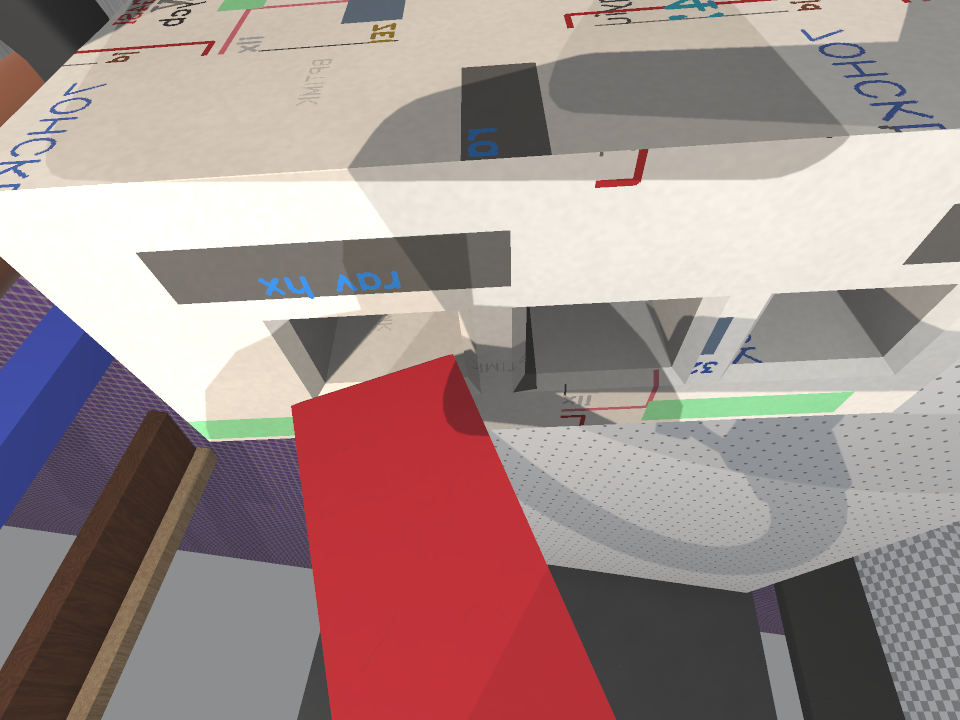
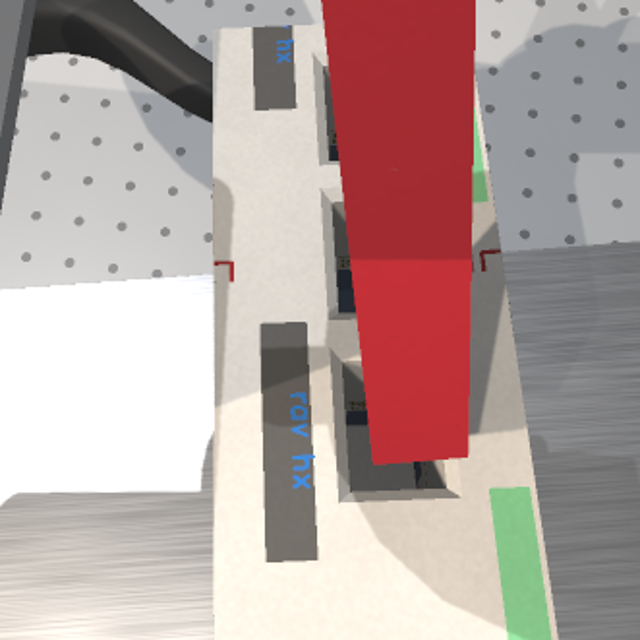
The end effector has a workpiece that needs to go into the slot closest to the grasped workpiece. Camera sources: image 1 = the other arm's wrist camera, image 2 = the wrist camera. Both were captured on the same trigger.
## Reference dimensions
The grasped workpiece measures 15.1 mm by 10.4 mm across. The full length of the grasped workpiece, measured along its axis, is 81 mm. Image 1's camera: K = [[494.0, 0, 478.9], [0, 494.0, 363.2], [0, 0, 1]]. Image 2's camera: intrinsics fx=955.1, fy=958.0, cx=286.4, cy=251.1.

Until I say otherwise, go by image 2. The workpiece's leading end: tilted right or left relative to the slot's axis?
Right

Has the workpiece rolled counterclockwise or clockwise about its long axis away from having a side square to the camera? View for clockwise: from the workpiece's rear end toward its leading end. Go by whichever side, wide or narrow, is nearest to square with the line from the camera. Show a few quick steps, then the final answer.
Across its leading end, its midline runs from [374, 411] to [452, 404]
Square to the camera, that would run from [374, 409] to [452, 406]
So it's rolled about 3° counterclockwise
Answer: Counterclockwise

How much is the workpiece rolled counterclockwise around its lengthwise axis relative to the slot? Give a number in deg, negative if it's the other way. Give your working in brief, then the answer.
Across its leading end, its midline runs from [374, 411] to [452, 404]
Matched to the slot, that would run from [374, 411] to [452, 404]
So it's rolled about 0°
Answer: 0

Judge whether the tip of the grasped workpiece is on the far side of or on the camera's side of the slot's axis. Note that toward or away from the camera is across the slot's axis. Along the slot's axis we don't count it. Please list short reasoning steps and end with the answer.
Image 2: leading end at [413, 408], slot at [393, 419]
Image 1: leading end at [385, 406], slot at [383, 361]
Let g be the gap along the axis, d the offset away from image 2's camera, and s the offset to the right in image 2
s ≈ 1.8 mm
In image 2 it looks 1.9 mm out along the axis: 0.28 g + 0.96 d - 0.03 s = 1.9
In image 1 it looks 4.4 mm out along the axis: 0.82 g + 0.06 d + 0.57 s = 4.4
Solving: g = 4.1 mm, d = 0.9 mm
Answer: Far side

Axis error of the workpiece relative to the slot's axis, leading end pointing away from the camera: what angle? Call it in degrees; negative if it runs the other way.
-16

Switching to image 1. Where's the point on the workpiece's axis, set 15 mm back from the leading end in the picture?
[426, 547]

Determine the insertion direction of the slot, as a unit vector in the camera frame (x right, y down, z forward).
[-0.02, -0.82, 0.58]

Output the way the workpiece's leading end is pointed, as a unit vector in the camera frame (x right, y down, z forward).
[-0.34, -0.70, 0.63]

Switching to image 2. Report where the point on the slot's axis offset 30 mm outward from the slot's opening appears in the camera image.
[419, 328]

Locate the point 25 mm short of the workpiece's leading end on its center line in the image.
[405, 256]

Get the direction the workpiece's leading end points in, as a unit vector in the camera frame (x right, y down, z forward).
[0.12, 0.70, 0.70]

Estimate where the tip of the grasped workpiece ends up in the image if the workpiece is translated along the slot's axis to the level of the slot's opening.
[410, 418]

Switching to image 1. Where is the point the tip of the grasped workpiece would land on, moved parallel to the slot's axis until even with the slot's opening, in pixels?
[388, 372]
